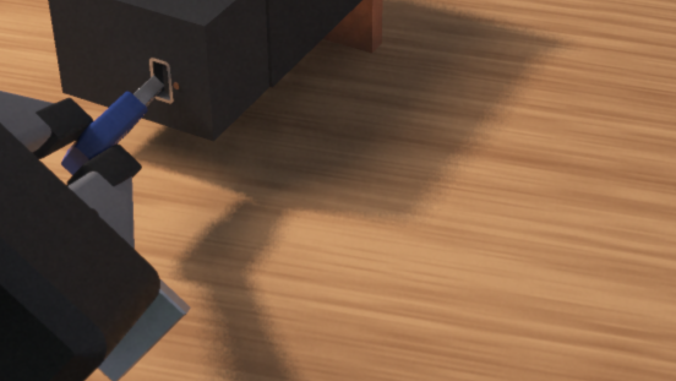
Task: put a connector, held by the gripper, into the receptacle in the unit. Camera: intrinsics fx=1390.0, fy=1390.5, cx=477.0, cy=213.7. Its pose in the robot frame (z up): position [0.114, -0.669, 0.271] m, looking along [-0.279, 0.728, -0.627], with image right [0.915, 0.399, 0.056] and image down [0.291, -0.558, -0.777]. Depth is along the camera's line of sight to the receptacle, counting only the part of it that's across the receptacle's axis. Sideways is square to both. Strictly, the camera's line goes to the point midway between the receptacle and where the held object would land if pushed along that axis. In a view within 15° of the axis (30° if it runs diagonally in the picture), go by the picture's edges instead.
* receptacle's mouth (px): [161, 80]
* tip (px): [150, 90]
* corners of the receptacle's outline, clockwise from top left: [152, 60], [166, 64], [170, 100], [155, 96]
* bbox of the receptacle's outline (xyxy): [152, 60, 170, 100]
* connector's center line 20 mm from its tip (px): [112, 126]
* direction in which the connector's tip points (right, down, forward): [0.36, -0.57, 0.74]
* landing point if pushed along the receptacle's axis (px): [158, 84]
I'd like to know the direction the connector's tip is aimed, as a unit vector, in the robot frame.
[-0.04, 1.00, 0.00]
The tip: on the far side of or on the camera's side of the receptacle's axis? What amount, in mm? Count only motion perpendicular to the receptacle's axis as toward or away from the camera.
2 mm to the far side
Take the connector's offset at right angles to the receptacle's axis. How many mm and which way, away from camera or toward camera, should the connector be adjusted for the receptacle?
2 mm toward the camera.
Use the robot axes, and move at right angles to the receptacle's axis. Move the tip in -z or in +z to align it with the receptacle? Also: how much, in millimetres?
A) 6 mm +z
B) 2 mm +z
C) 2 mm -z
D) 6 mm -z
B
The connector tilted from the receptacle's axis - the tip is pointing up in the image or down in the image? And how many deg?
2° up
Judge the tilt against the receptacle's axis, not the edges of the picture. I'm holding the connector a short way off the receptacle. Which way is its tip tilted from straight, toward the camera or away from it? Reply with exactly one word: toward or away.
away
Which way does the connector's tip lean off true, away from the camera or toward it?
Away
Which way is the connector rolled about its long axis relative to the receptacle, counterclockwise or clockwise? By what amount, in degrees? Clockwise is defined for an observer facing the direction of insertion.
37° clockwise
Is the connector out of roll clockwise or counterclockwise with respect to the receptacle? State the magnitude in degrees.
37° clockwise
